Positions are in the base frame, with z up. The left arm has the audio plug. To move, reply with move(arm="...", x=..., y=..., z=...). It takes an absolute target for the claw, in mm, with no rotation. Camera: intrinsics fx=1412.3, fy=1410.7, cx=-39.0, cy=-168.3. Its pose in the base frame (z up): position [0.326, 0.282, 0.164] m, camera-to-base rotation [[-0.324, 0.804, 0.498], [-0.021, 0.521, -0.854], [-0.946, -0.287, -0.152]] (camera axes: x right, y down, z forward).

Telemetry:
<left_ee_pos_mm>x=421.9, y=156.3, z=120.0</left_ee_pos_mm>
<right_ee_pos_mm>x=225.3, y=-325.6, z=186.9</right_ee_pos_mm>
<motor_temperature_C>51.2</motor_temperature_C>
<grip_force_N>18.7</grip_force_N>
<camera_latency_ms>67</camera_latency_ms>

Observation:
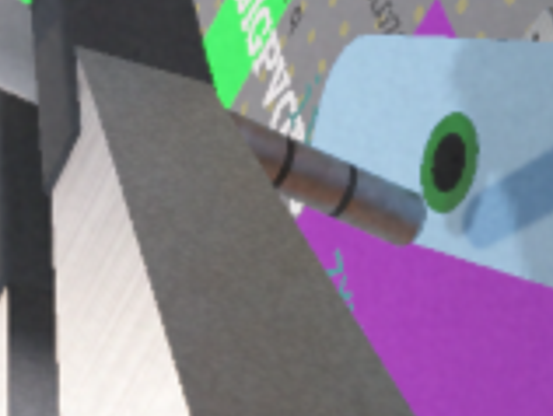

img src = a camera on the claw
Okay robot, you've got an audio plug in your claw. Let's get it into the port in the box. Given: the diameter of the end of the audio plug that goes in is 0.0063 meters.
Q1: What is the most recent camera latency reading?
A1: 67 ms
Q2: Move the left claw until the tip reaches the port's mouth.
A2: move(arm="left", x=418.0, y=149.2, z=115.9)
